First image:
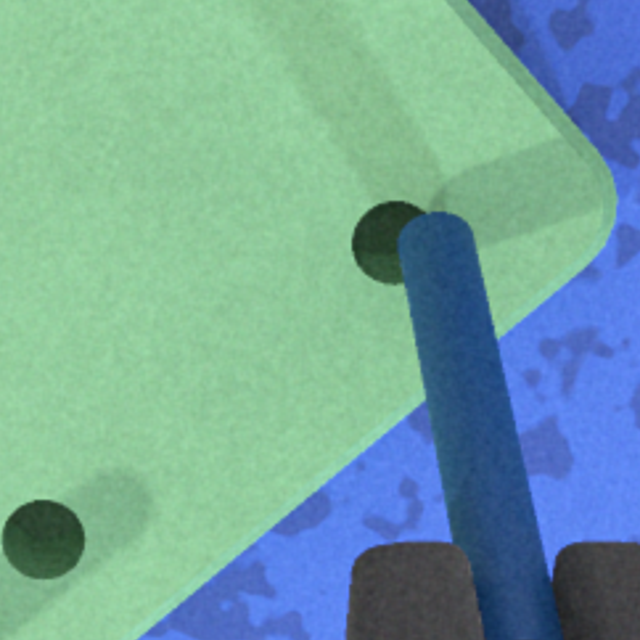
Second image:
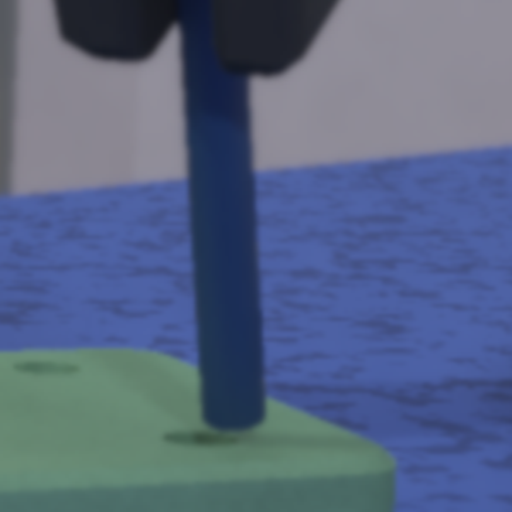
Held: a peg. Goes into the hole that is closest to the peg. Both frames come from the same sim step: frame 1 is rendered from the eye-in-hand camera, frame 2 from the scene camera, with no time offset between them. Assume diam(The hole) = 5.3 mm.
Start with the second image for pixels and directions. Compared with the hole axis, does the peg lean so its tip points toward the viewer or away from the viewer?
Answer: away
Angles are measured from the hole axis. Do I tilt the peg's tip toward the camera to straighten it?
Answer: Yes.
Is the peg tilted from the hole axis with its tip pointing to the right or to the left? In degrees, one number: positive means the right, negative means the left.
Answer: 5
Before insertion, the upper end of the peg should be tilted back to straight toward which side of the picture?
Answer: Right
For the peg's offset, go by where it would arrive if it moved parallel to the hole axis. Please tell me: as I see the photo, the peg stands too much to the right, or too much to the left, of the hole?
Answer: Too much to the right
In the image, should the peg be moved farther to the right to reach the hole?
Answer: No
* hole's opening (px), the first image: (394, 243)
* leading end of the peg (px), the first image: (436, 242)
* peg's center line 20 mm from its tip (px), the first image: (478, 452)
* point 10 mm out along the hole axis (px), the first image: (411, 279)
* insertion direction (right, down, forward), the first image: [0.03, -0.22, 0.98]
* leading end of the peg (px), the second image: (234, 414)
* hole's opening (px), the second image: (200, 438)
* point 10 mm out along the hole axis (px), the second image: (206, 297)
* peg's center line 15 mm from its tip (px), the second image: (224, 229)
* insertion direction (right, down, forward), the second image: [-0.04, 1.00, 0.05]
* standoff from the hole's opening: 1.9 mm
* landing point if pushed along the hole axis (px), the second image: (232, 441)
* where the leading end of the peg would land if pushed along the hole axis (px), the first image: (432, 236)
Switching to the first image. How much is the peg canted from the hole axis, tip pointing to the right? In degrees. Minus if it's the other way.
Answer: -2
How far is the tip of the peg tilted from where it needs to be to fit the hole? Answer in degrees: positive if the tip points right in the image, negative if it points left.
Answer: -2°
